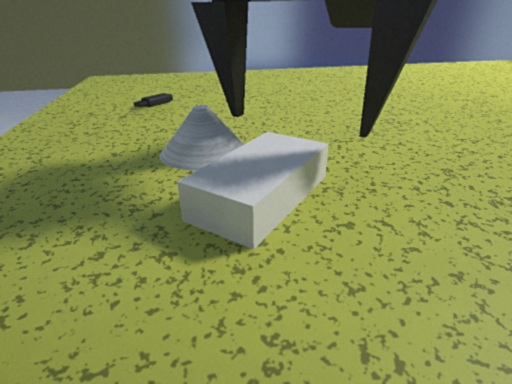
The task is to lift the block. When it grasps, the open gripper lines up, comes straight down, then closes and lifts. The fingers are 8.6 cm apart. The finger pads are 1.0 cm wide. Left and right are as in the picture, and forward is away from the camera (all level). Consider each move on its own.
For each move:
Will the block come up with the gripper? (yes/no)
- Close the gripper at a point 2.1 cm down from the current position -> yes
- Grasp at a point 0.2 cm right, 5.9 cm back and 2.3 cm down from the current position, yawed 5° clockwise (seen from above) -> no
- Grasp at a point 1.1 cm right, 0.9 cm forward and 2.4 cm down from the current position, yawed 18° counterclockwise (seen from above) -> no
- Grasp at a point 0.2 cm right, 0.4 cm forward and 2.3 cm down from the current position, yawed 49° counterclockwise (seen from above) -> no
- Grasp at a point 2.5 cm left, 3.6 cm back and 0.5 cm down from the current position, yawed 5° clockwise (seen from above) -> no
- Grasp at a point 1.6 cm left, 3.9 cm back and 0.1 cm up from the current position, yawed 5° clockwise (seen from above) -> no
